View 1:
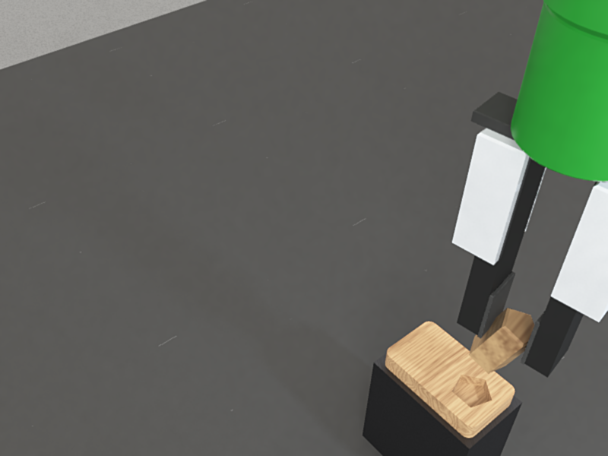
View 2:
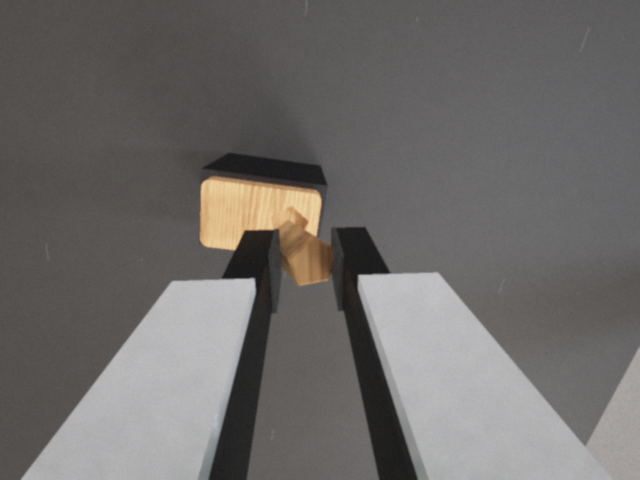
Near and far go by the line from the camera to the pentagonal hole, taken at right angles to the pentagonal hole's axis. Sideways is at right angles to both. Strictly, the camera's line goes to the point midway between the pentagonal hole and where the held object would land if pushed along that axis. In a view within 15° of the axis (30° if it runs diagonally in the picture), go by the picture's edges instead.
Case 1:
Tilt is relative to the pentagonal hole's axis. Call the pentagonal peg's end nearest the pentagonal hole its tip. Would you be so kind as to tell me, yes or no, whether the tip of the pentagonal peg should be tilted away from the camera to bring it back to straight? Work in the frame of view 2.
No
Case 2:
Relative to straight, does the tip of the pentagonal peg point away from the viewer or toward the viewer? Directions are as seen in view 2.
away
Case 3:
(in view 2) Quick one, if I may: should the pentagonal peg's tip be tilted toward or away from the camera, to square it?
Toward
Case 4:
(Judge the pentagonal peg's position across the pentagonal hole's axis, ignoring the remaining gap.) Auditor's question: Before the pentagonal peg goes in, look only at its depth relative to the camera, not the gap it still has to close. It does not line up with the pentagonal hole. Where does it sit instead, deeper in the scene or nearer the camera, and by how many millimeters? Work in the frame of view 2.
Nearer the camera, 1.8 mm
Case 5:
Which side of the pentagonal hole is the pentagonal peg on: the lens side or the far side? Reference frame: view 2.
the lens side
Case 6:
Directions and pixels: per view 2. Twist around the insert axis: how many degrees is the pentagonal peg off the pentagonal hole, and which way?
9°, counterclockwise
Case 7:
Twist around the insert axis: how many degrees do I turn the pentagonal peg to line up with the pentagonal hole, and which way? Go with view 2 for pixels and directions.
9°, clockwise
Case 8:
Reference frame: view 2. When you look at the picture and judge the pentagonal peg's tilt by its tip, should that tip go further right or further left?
The tip should go further right.
